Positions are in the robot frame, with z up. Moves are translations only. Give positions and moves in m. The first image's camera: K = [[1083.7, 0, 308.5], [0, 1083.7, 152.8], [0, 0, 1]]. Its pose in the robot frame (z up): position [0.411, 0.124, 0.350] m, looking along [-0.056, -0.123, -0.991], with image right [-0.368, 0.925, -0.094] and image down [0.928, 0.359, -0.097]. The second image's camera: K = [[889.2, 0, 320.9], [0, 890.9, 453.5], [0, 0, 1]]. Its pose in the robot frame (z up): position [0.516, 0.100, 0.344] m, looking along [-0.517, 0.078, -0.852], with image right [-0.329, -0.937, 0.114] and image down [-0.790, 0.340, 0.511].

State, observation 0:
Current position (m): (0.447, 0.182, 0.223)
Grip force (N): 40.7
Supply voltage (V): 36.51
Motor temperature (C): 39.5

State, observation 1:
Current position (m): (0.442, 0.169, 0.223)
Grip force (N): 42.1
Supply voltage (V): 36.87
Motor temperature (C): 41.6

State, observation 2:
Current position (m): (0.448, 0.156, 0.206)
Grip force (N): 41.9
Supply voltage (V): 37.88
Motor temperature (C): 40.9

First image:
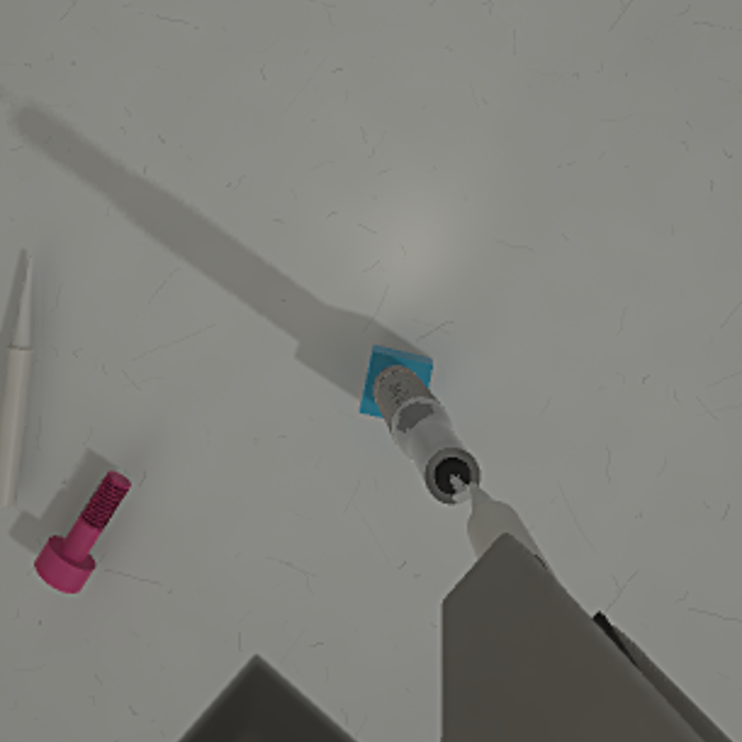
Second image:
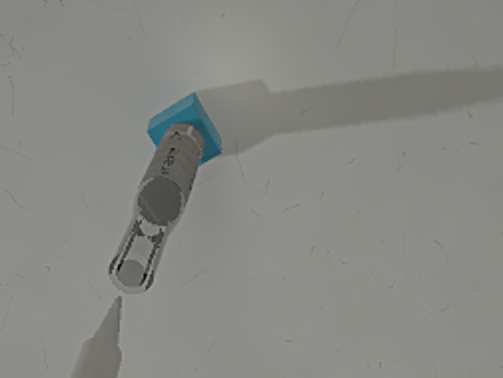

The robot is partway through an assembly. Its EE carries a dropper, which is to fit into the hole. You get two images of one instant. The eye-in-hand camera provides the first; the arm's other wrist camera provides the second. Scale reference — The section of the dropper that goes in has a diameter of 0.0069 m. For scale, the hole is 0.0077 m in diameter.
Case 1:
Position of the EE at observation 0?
(0.447, 0.182, 0.223)
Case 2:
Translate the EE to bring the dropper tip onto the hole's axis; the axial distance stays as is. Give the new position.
(0.449, 0.154, 0.206)
